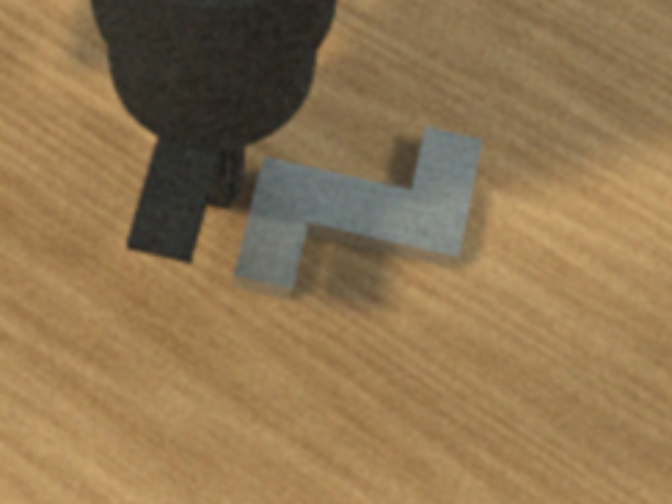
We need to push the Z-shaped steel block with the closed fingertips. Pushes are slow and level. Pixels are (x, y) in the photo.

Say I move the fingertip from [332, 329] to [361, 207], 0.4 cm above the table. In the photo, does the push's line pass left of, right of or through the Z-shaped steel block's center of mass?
Through it

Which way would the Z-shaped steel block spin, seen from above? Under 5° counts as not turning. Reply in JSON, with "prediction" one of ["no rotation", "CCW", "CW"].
{"prediction": "no rotation"}
